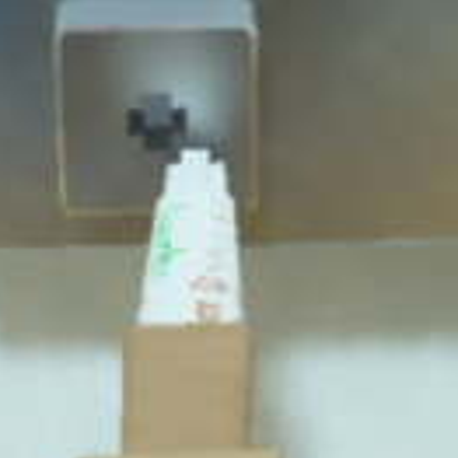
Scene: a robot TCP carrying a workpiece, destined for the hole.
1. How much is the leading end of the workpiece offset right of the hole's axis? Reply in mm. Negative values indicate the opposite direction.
3.0
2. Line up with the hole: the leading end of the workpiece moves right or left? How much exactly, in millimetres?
Left, 3.0 mm
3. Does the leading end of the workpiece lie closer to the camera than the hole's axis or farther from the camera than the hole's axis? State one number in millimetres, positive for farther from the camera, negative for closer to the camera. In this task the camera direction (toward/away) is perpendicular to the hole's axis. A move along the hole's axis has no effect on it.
3.8
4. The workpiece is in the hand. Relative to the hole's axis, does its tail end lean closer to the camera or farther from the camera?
Farther
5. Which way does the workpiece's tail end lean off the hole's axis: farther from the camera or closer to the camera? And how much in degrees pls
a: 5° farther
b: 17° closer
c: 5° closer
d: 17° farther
a
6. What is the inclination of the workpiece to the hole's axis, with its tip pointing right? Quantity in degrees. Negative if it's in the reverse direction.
2
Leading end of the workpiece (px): (196, 174)
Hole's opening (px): (157, 121)
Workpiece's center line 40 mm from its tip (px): (185, 434)
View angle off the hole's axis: 19°
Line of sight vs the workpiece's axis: 25°
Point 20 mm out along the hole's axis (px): (158, 208)
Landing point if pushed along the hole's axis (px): (195, 164)
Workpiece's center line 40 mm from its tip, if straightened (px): (210, 388)
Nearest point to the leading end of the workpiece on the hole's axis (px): (157, 131)
